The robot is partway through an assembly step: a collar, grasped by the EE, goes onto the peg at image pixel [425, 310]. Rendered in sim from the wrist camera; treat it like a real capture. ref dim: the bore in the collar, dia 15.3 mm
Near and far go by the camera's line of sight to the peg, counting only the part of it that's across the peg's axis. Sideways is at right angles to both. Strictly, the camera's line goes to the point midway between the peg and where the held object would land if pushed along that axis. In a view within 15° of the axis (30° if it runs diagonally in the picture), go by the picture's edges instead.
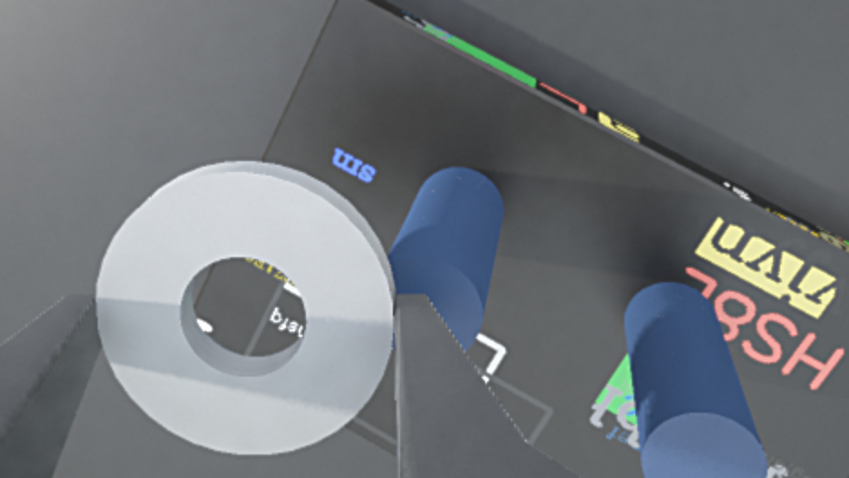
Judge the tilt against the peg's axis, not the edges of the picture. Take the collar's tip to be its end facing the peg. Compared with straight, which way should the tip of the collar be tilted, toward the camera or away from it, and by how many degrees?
Toward the camera, 6°
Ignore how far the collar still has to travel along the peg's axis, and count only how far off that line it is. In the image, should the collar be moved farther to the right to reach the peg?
Yes
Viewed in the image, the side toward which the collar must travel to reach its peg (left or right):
Right
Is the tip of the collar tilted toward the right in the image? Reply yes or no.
no
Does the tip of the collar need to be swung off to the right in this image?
Yes.
